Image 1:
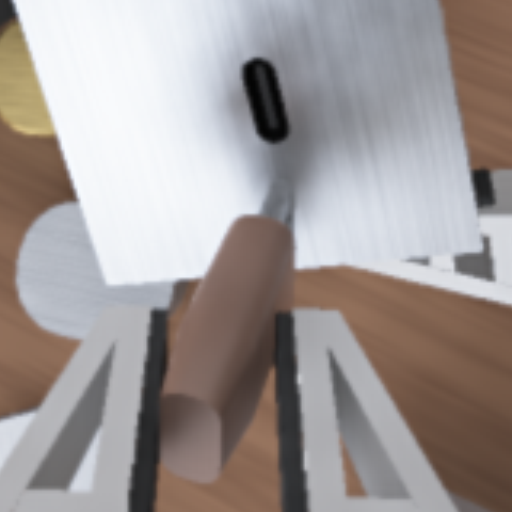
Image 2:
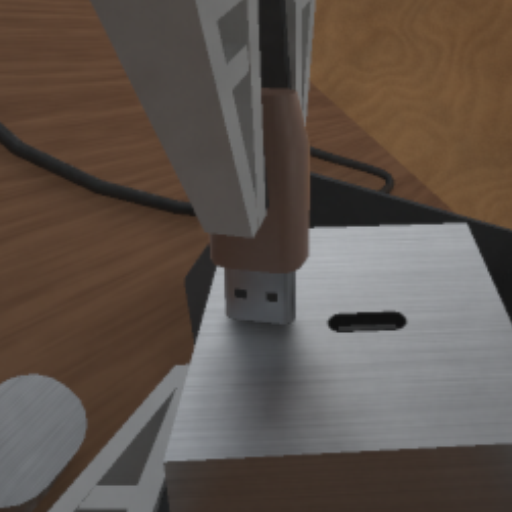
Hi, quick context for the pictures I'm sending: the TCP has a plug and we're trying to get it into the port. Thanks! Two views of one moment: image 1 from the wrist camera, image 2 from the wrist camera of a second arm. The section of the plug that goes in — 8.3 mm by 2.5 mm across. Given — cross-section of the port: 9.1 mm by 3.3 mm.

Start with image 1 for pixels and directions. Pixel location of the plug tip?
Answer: (282,214)
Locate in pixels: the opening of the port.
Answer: (265,101)
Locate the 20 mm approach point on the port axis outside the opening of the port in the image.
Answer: (235,243)
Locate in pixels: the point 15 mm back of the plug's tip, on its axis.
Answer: (235,326)
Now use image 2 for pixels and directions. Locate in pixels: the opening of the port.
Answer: (367,321)
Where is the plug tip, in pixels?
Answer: (260,317)
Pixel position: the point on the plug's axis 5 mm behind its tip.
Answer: (260,276)
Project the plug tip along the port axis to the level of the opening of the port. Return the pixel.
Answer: (260,320)
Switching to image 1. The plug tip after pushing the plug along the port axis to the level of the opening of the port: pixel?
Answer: (283,212)
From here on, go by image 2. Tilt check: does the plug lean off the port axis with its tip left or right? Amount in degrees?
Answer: 1.9° left
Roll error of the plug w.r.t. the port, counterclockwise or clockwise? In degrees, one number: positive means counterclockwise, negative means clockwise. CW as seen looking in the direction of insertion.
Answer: -14.4
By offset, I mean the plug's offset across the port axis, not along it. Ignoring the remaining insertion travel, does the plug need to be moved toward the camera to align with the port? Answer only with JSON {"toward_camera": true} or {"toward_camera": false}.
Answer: {"toward_camera": true}
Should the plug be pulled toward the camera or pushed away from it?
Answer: pulled
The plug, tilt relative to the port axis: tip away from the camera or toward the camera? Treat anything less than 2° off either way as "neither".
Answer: Toward
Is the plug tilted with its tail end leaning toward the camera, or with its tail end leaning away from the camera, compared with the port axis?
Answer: Away
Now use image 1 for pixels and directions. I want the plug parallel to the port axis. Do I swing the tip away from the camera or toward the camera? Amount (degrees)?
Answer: 1.8° away
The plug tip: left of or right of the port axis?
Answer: Right
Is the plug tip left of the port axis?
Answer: No
